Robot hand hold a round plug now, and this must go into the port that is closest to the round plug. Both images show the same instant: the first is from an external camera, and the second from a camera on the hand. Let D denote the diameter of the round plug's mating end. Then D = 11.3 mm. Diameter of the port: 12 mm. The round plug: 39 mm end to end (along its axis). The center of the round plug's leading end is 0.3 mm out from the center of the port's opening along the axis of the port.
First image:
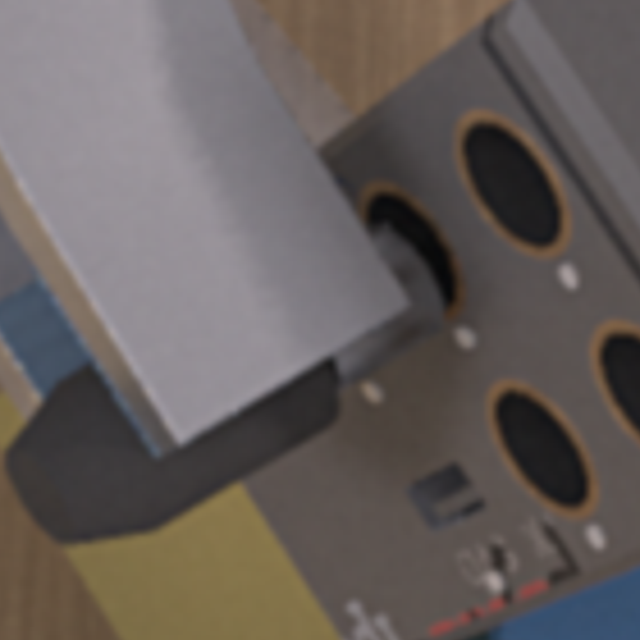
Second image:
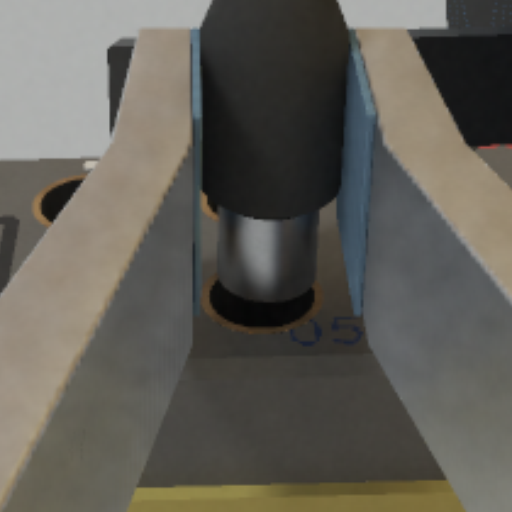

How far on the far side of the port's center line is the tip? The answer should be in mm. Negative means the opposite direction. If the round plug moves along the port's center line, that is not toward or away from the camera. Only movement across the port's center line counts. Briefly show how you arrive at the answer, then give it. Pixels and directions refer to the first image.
The first image: tip at [416, 270], port at [411, 251]
The second image: tip at [266, 284], port at [261, 295]
Let g be the gap along the axis, d the offset away from the first image's camera, and s the offset downward in the first image
s ≈ 1.7 mm
In the first image it looks 0.5 mm out along the axis: 0.9 g + 0.44 d = 0.5
In the second image it looks 0.5 mm across the axis (right is positive): 1.0 d - 0.01 s = 0.5
Solving: g = 0.3 mm, d = 0.5 mm
Answer: 0.5
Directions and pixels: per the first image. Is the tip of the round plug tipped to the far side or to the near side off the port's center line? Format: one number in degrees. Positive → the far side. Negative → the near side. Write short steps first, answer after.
Tip at [416, 270]
30 mm back along its center line: [126, 444]
If it were straight, that would be at [127, 438]
The difference has a component of 4.8 px to the far side
At about 4.46 px/mm, that's 4.8 / 4.46 = 1.1 mm
Its rear end leans asin(1.1 / 30) = 2° that way, so its tip points to the near side
Answer: -2
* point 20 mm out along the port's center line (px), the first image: [219, 362]
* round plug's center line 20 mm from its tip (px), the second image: [271, 132]
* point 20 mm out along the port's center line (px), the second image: [260, 143]
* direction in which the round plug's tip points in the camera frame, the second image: [0.00, 0.89, 0.45]
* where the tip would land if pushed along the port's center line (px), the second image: [266, 286]
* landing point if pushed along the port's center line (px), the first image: [419, 268]
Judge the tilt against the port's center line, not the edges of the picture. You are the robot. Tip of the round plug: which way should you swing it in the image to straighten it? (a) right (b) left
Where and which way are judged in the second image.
a
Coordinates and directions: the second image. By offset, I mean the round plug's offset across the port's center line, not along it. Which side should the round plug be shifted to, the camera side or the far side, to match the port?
The camera side, 1.7 mm.
